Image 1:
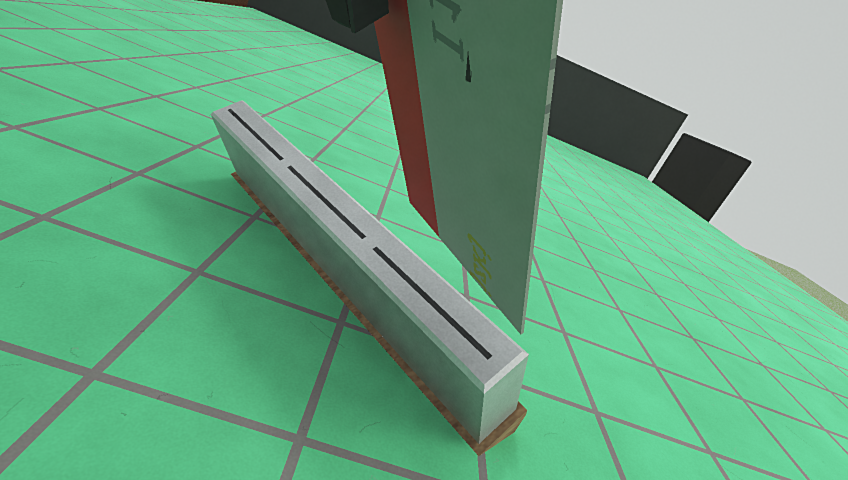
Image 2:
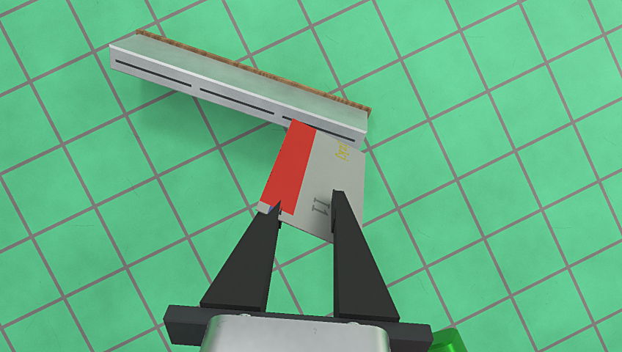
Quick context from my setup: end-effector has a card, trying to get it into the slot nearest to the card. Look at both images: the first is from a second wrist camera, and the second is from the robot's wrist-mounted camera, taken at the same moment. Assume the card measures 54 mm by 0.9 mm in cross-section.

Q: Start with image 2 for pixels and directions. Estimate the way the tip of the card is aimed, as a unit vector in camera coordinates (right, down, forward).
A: [0.15, -0.61, 0.78]

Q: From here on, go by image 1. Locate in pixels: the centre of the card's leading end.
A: (459, 259)

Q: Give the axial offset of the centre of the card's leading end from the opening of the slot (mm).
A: 19.3

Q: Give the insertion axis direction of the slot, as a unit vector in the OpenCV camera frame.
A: [0.05, 0.68, 0.73]

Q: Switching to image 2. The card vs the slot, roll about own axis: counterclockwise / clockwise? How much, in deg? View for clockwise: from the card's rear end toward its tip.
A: 9° clockwise

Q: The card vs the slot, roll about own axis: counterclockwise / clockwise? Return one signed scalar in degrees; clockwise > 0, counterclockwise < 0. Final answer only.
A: 9

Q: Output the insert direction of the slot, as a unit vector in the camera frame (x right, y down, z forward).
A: [0.14, -0.54, 0.83]

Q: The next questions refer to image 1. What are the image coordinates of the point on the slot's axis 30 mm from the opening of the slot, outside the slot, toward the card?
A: (420, 228)

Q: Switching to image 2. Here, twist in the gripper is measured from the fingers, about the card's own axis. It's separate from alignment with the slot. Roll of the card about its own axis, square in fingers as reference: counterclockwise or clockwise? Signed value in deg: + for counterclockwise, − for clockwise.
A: -22

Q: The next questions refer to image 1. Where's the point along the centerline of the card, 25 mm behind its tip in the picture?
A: (453, 195)

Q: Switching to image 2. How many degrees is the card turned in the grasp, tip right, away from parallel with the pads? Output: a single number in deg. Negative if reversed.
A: 6

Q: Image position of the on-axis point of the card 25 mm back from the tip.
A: (325, 158)

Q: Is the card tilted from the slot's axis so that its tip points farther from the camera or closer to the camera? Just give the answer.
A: closer

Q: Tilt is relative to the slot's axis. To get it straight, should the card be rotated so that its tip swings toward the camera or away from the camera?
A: Away from the camera

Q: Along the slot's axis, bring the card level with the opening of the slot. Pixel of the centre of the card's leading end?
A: (332, 124)

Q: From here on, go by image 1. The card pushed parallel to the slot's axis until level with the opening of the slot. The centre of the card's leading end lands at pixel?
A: (459, 301)

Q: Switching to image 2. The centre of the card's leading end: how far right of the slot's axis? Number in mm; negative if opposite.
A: 8.5

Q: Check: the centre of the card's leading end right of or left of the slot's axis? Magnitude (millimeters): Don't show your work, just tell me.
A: 8.5 mm right

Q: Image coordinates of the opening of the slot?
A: (318, 128)

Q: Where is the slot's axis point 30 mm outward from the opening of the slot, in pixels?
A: (313, 148)

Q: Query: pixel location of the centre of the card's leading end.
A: (329, 136)

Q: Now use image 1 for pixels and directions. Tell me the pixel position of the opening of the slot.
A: (426, 296)

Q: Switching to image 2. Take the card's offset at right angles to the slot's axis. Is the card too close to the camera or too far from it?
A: Too close

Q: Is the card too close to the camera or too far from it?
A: Too close

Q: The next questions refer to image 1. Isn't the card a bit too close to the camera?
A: Yes

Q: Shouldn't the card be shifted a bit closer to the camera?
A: No
